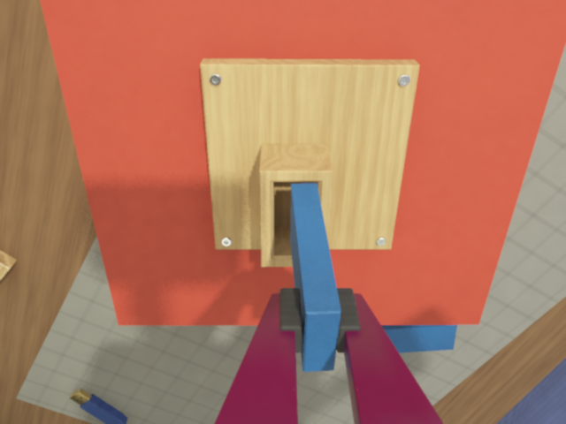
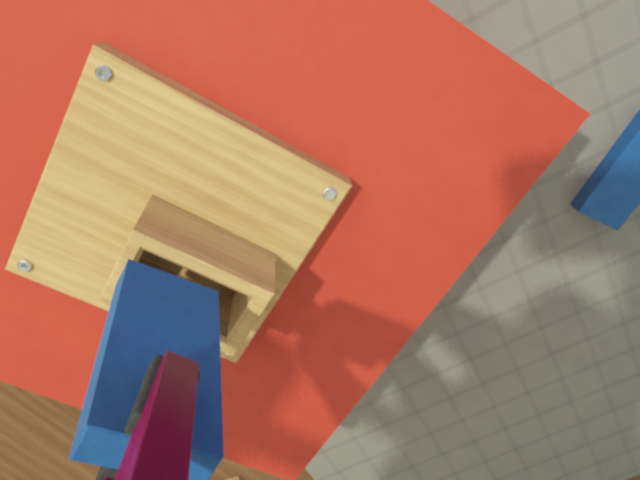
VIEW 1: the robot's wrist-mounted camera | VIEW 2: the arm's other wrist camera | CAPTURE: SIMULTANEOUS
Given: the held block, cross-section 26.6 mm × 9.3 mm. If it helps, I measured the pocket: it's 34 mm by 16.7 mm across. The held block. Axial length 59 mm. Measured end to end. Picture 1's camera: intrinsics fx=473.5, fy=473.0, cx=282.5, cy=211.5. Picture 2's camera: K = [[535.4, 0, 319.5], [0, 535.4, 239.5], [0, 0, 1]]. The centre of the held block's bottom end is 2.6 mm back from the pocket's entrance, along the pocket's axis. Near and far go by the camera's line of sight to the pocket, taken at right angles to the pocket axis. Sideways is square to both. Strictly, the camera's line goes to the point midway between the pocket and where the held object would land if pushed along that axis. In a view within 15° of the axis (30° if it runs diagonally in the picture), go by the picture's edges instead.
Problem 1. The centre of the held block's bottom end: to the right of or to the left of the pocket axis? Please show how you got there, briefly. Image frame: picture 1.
Tip at [302, 211], pocket at [295, 222]
Gap along the axis ≈ 2.6 mm
Pushed straight in, it lands at [302, 208]
Its miss has a component of 8.4 px to the right
Scale that way ≈ 2.61 px/mm
Offset = 8.4 / 2.61 = 3.2 mm
So: Right

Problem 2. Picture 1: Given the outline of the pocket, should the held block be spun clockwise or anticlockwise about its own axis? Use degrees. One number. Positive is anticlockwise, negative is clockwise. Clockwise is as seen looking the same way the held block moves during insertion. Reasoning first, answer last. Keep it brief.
Across its tip, its midline runs from [291, 212] to [313, 211]
Matched to the pocket, that would run from [291, 212] to [313, 211]
So it's rolled about 0°
So: 0

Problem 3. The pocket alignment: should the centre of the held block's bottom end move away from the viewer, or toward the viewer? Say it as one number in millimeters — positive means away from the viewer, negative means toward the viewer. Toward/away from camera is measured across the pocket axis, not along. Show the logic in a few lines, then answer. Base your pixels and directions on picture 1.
Picture 1: tip at [302, 211], pocket at [295, 222]
Picture 2: tip at [168, 287], pocket at [186, 298]
Let g be the gap along the axis, d the offset away from picture 1's camera, and s the offset to the right in picture 1
s ≈ 3.2 mm
In picture 1 it looks -3.8 mm out along the axis: 0.54 g + 0.84 d - 0.01 s = -3.8
In picture 2 it looks -5.8 mm across the axis (right is positive): 0.99 d + 0.12 s = -5.8
Solving: g = 2.7 mm, d = -6.2 mm
So: +6.2

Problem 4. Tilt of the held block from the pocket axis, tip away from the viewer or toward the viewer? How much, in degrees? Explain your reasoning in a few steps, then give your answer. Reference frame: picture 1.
If it were straight, the held block would be seen about 32° from end-on
It's seen about 38° from end-on
Its tail end leans 38 - 32 = 6° away from the viewer, so its tip points toward the viewer
So: Toward, 6 deg

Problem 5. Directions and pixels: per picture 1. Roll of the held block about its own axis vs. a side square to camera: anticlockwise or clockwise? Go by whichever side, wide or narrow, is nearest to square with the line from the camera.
Clockwise

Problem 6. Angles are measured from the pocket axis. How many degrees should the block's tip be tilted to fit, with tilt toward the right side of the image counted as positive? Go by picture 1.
2°

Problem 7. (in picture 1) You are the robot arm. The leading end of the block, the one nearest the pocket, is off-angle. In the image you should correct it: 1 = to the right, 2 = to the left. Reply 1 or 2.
1
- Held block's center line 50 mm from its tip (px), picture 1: [317, 317]
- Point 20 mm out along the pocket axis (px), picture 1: [296, 253]
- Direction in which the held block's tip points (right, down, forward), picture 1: [-0.05, -0.62, 0.79]
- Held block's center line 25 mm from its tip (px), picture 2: [161, 343]
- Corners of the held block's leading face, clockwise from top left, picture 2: [129, 259], [216, 291], [203, 312], [118, 283]
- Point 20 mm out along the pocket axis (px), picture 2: [174, 340]
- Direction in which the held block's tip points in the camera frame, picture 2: [-0.18, -0.47, 0.86]
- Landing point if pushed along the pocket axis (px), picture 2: [170, 282]
